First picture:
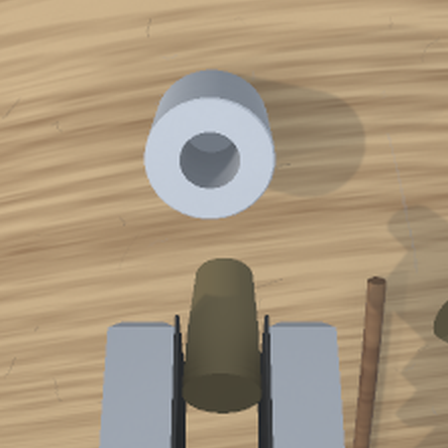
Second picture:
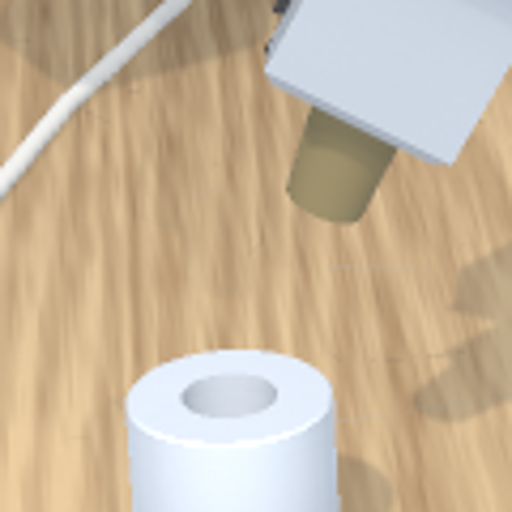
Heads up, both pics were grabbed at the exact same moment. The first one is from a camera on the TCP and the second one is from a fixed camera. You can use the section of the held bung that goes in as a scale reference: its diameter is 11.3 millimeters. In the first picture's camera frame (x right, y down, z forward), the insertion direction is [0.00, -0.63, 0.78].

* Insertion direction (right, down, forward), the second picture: [0.01, 0.88, 0.47]
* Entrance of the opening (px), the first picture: (209, 160)
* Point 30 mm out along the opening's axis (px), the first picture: (206, 224)
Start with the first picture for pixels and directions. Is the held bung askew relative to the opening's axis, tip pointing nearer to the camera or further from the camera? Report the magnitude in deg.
22 degrees nearer
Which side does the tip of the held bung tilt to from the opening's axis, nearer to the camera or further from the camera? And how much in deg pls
22 degrees nearer
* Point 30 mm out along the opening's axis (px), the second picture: (216, 166)
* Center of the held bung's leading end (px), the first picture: (224, 276)
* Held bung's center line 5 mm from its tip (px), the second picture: (339, 165)
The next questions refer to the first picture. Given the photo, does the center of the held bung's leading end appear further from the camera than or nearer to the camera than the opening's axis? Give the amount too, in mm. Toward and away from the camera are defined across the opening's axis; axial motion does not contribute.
12.1 mm further
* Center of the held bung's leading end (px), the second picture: (324, 201)
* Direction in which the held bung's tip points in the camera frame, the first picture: [0.02, -0.88, 0.48]
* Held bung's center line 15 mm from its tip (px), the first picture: (222, 350)
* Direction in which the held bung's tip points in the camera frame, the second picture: [-0.37, 0.81, 0.46]
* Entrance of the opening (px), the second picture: (229, 395)
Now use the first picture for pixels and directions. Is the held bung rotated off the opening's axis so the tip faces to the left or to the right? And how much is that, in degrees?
1 degree right
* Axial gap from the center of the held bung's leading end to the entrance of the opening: 24.3 mm
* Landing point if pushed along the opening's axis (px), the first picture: (224, 218)
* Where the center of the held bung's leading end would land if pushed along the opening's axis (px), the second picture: (332, 384)
